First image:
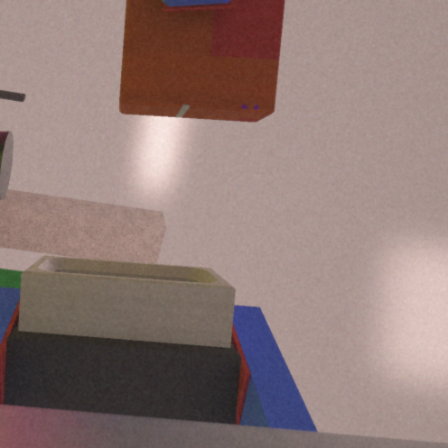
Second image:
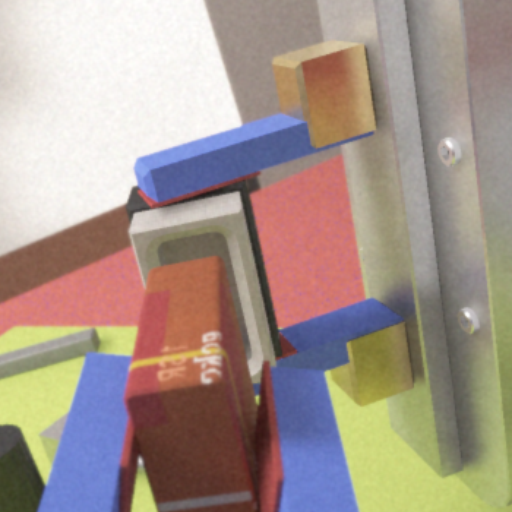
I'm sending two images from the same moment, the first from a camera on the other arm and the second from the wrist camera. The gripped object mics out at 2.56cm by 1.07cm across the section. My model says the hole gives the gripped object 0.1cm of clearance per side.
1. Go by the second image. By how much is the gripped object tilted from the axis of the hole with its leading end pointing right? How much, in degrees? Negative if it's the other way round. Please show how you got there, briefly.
Leading end at (204, 341)
30 mm back along its center line: (200, 480)
If it were straight, that would be at (200, 481)
The difference has a component of 0.3 px right
At about 9.43 px/mm, that's 0.3 / 9.43 = 0.0 mm
Its rear end leans asin(0.0 / 30) = 0° that way
Answer: 0
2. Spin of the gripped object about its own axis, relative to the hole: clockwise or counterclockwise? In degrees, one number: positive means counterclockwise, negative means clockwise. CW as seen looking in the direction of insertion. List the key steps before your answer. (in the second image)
Across its leading end, its midline runs from (167, 347) to (241, 334)
Matched to the hole, that would run from (167, 347) to (241, 334)
So it's rolled about 0°
Answer: 0
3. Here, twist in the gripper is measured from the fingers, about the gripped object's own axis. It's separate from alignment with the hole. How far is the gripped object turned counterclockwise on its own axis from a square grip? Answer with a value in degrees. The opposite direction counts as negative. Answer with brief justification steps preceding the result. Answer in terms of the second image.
Across its leading end, its midline runs from (167, 347) to (241, 334)
Square in the fingers, that would run from (166, 338) to (242, 343)
So it's rolled about 16° counterclockwise
Answer: 16
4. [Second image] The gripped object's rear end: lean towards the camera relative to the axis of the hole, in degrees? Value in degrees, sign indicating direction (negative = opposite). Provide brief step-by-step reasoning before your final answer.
If it were straight, the gripped object would be seen about 30° from end-on
It's seen about 30° from end-on
Its rear end leans 30 - 30 = 0°
Answer: 0
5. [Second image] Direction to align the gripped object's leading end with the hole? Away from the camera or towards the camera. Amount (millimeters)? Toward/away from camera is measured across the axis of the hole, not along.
9.5 mm away
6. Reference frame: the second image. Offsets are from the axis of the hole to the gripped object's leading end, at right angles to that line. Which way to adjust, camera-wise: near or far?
Far.
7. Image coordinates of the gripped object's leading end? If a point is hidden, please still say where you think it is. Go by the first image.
(192, 113)
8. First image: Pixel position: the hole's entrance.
(127, 269)
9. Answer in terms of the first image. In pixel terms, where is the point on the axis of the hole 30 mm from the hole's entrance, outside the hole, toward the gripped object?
(139, 104)
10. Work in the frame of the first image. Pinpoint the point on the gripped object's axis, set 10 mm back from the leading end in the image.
(196, 55)
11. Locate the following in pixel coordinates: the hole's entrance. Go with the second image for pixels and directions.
(205, 308)
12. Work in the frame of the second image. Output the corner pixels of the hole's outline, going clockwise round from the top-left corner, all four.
(153, 247), (224, 233), (254, 367), (188, 378)
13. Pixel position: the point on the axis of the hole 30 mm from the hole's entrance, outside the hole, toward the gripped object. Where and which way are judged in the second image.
(202, 402)
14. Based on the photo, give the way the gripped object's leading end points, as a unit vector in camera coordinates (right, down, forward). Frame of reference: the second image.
[0.09, -0.37, 0.92]
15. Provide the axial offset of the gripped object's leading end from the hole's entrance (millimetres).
28.6
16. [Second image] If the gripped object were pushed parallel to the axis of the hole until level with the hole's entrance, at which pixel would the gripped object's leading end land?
(206, 261)
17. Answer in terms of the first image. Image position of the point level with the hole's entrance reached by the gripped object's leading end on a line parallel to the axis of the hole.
(178, 275)
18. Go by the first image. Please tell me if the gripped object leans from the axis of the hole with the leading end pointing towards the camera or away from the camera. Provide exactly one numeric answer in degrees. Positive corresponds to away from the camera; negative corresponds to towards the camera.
0
